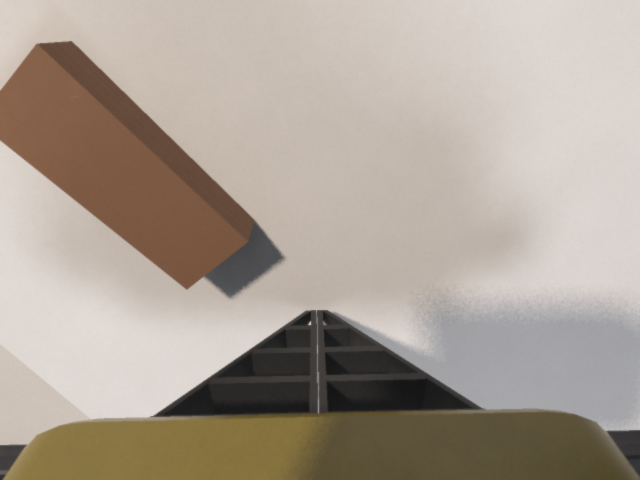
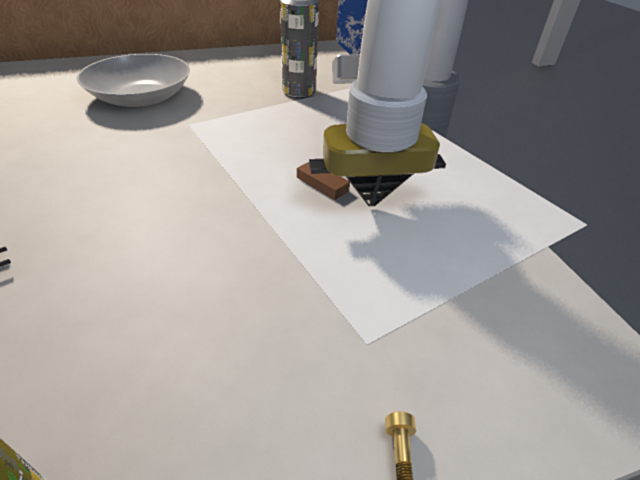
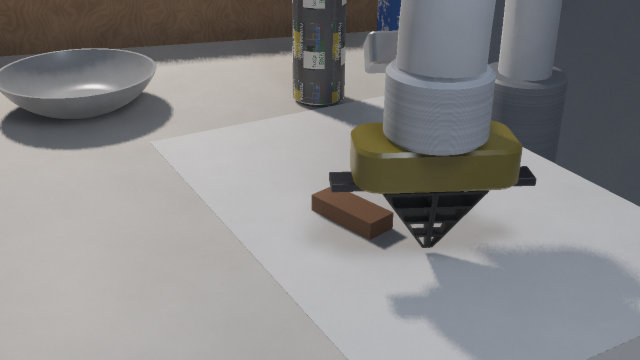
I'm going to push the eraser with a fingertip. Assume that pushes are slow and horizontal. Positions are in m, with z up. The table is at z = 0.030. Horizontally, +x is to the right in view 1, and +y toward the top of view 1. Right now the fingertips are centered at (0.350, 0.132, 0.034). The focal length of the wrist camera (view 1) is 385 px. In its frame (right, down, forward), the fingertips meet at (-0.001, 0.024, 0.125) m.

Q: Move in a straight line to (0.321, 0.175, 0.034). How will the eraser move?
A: It slides, and turns counterclockwise by about 10° (seen from above).
